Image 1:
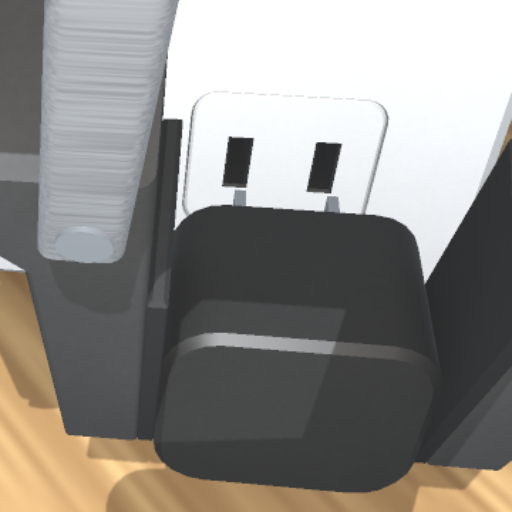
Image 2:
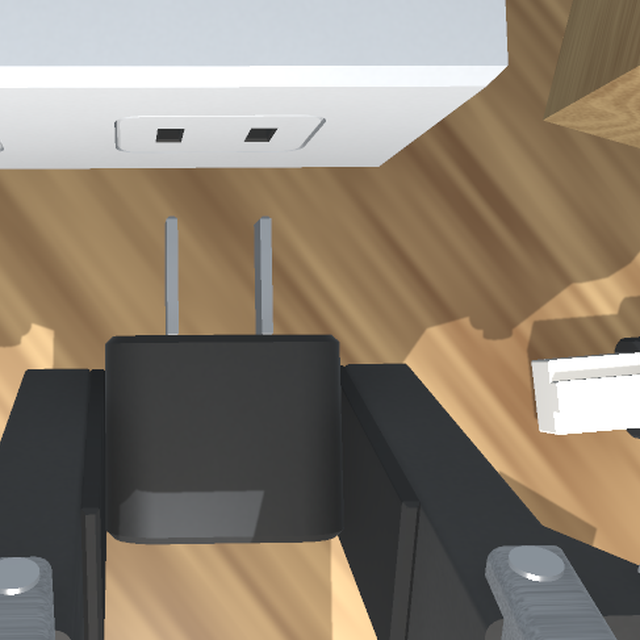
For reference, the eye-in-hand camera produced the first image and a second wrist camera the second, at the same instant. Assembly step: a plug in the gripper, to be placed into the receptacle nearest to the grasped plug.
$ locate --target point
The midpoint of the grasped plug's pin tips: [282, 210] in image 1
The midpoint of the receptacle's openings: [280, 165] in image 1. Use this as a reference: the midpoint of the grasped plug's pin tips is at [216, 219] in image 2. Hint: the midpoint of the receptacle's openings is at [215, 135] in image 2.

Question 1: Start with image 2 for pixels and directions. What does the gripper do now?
It's lined up and straight, so slide it straight in.

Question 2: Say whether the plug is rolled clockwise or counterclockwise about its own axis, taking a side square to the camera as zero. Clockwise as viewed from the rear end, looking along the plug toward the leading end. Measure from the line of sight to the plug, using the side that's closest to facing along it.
Clockwise
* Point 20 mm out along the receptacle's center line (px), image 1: [284, 246]
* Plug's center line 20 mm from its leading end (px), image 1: [286, 301]
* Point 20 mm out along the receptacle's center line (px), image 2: [217, 278]
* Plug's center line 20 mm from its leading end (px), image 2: [218, 364]
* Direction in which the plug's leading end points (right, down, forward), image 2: [-0.01, -1.00, 0.08]
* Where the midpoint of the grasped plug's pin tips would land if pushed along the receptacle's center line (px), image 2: [215, 135]
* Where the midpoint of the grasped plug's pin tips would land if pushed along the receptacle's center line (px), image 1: [280, 164]

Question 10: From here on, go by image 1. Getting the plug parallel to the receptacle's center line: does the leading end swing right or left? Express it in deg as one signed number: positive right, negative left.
0

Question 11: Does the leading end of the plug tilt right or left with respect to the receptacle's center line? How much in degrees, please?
0°
